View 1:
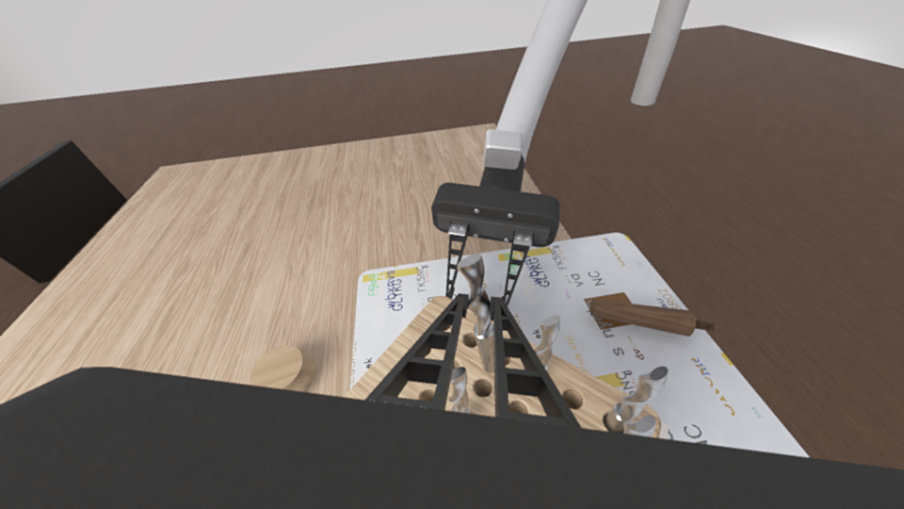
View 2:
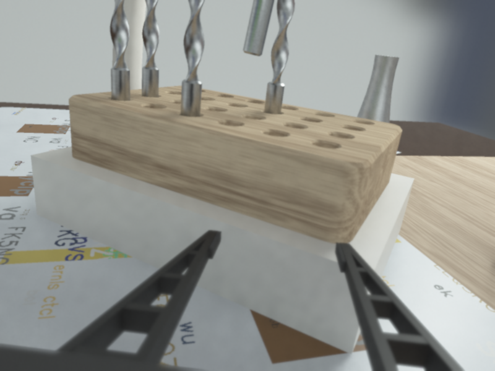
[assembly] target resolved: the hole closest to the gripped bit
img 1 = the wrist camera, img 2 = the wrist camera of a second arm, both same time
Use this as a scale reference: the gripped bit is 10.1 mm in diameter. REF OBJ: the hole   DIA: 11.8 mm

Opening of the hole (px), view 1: (483, 387)
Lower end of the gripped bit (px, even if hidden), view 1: (491, 365)
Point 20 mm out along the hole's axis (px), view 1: (483, 372)
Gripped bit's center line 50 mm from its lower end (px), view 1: (480, 313)
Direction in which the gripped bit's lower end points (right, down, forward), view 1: [0.18, 0.70, 0.69]
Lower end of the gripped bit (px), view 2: (251, 54)
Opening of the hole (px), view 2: (253, 116)
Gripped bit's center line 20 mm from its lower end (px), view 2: (261, 12)
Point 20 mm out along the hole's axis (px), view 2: (257, 78)
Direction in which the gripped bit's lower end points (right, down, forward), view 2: [-0.22, 0.91, 0.34]
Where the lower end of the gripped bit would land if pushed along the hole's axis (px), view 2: (245, 115)
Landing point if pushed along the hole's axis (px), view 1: (490, 388)
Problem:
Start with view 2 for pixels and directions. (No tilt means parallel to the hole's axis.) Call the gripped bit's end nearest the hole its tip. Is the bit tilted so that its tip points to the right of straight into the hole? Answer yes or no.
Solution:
no
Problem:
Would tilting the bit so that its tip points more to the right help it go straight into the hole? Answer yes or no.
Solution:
yes
